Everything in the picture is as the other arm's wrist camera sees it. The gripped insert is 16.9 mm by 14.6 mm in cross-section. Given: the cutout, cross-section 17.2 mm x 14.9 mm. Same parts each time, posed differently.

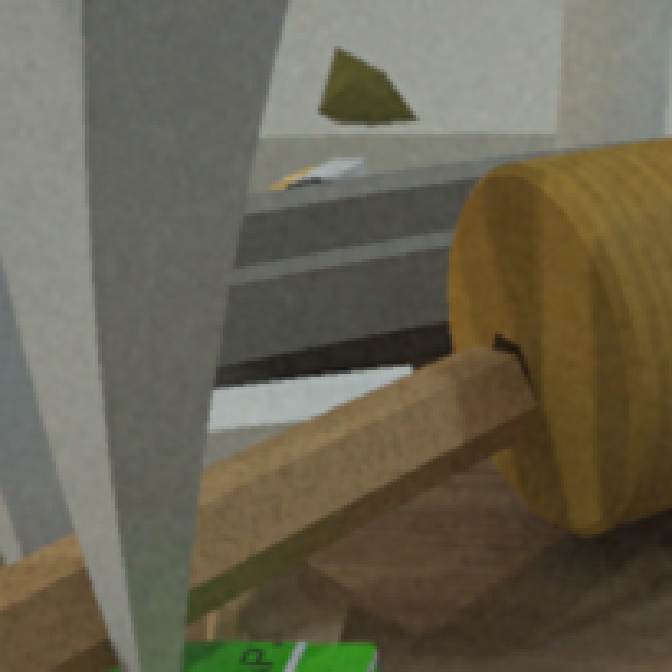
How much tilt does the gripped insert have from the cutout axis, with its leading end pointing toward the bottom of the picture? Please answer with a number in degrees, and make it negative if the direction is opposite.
-7

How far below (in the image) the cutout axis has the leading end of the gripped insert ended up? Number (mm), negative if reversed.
1.1

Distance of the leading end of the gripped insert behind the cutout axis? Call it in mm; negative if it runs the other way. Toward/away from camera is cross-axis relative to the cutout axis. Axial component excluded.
-3.0

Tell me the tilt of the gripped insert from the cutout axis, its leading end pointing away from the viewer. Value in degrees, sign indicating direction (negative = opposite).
20

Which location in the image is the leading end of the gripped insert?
x=496, y=393

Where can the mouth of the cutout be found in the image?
x=510, y=382

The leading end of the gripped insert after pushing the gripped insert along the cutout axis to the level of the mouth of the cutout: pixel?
x=520, y=386

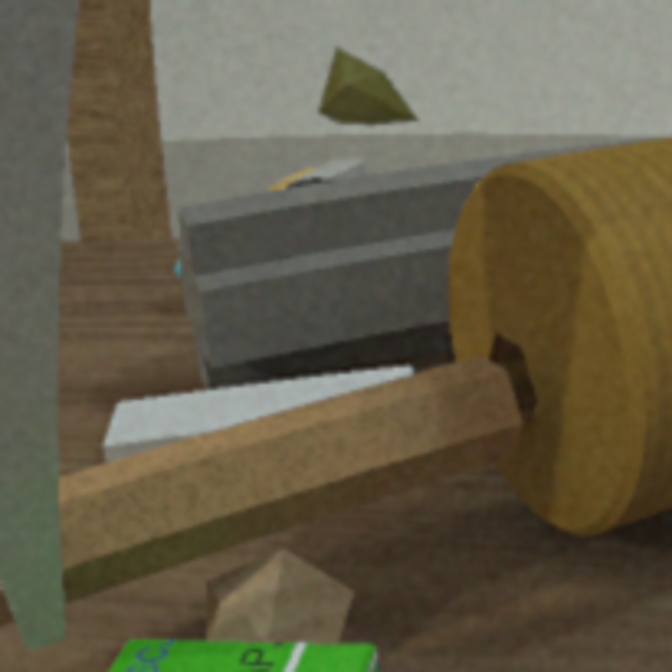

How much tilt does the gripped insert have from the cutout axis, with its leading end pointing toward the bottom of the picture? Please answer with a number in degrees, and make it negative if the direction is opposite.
0

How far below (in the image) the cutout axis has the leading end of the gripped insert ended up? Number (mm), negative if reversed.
3.1

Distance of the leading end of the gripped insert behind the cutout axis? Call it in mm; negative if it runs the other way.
-4.1

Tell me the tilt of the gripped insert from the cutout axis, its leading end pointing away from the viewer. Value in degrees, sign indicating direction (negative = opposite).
0

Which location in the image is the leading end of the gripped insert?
x=496, y=406

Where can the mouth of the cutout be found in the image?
x=510, y=382

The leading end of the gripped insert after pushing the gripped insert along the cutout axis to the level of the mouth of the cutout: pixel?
x=526, y=398

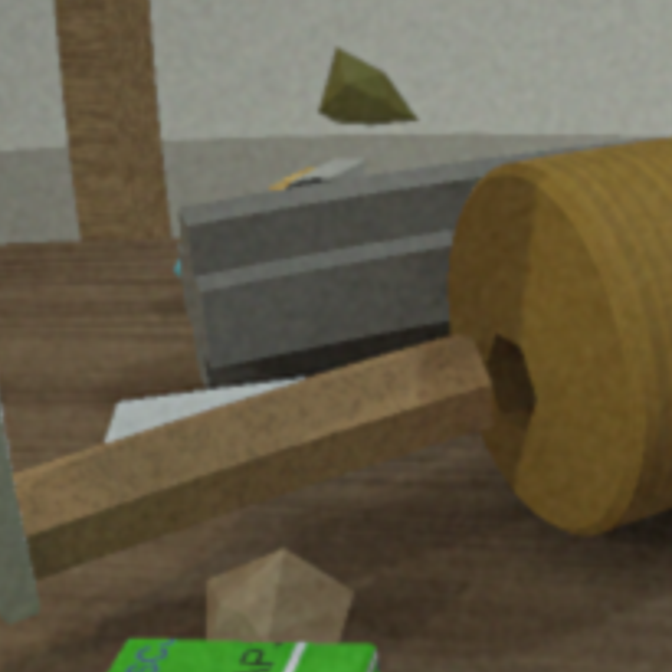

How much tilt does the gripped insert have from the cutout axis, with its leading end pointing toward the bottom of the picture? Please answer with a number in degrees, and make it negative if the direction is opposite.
-1

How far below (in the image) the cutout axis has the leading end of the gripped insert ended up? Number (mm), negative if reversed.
-2.0

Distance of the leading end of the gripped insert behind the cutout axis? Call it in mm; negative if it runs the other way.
-0.8

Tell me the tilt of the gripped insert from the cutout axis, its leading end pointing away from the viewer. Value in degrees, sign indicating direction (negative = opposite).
-7

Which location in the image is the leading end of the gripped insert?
x=473, y=380

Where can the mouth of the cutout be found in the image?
x=510, y=382

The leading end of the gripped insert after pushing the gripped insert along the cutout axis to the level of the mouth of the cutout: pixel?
x=509, y=370

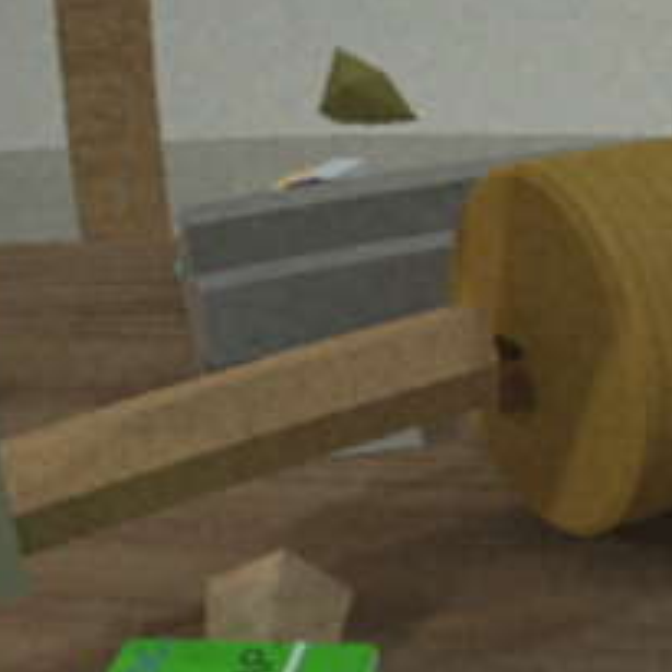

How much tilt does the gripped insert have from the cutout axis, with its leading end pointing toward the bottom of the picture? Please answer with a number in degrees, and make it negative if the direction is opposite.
-1

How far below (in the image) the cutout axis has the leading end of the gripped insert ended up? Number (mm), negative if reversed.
-5.8

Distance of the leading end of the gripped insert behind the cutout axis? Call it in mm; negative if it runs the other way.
-9.8

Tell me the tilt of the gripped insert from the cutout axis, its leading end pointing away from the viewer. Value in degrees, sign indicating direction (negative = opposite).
-8

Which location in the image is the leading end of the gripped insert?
x=481, y=352

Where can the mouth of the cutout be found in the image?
x=510, y=382

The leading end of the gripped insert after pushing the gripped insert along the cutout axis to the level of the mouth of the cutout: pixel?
x=527, y=340

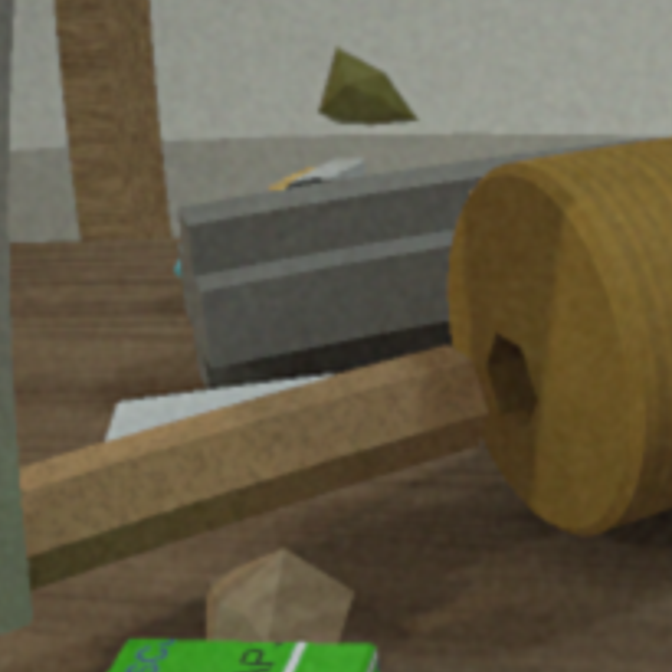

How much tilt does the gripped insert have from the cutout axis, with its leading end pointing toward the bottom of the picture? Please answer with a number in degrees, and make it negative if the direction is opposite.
0

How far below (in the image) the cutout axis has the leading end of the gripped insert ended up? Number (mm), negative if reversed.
0.0

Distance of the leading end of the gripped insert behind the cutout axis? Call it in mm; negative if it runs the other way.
0.0

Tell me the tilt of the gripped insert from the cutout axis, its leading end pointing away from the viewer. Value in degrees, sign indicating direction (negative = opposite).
0

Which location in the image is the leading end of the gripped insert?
x=463, y=395

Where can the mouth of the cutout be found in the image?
x=510, y=382

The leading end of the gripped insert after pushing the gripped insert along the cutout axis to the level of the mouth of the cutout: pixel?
x=510, y=382
